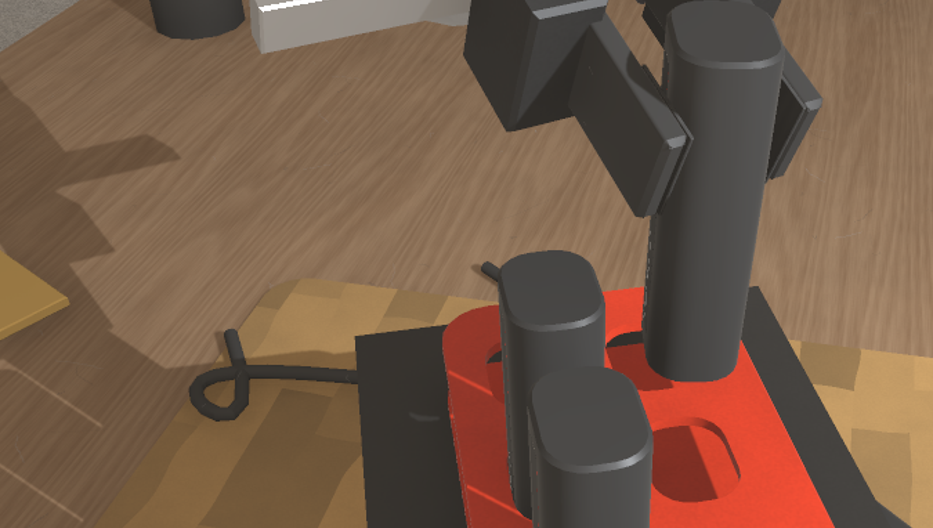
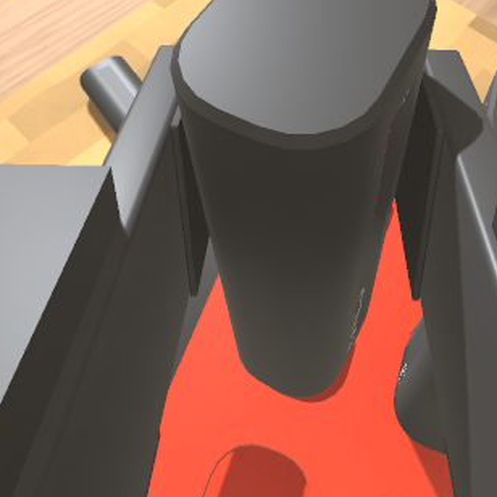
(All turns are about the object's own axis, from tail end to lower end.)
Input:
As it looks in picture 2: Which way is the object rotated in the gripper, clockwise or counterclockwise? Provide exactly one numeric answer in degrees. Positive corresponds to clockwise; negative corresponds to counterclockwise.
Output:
26
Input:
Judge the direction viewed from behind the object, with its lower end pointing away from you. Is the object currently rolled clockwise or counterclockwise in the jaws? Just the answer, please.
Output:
clockwise
